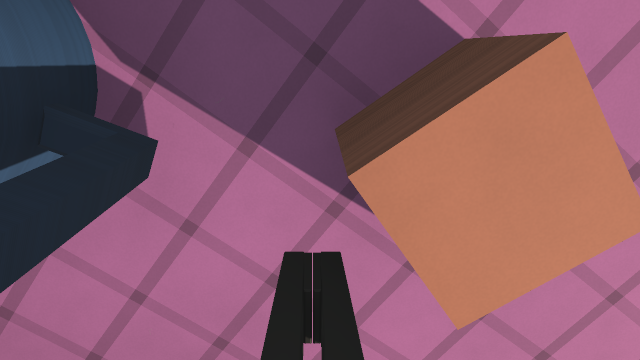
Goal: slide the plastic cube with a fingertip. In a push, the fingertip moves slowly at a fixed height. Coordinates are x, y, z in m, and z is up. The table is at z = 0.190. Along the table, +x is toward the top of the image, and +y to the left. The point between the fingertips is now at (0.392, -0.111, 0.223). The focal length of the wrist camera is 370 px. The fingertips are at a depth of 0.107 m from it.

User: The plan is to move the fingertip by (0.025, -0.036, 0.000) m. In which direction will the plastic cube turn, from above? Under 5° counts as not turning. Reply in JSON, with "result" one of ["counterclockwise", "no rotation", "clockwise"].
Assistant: {"result": "no rotation"}
